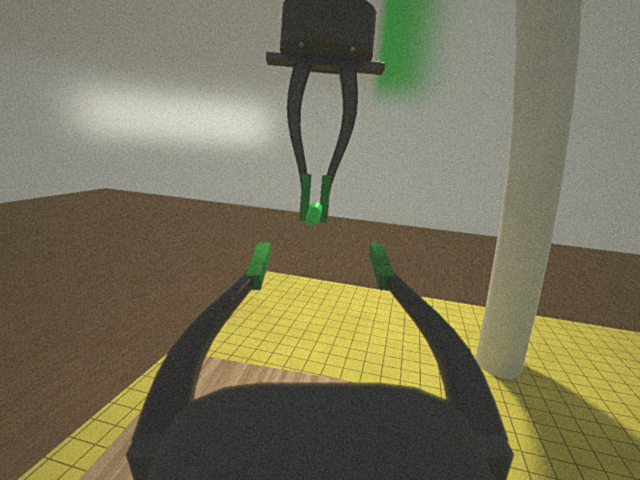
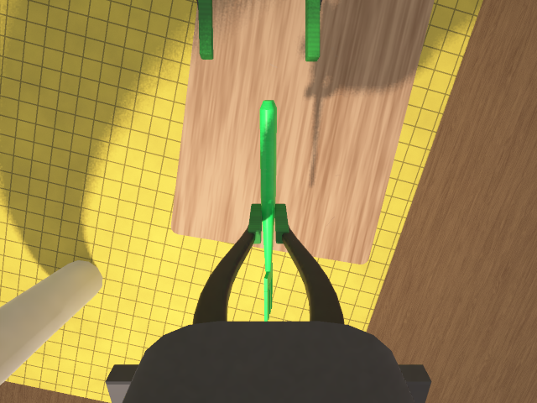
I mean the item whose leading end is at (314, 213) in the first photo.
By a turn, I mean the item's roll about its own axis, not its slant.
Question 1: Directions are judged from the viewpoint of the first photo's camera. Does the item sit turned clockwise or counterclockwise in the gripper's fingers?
clockwise
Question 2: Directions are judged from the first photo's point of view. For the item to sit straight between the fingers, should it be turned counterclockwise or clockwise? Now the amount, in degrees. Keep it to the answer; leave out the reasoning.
counterclockwise, 11.5°
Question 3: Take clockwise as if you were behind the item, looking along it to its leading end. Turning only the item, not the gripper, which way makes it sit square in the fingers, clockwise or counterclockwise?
clockwise
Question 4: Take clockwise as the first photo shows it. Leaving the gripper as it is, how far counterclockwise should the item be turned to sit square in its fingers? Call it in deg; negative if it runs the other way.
11.5
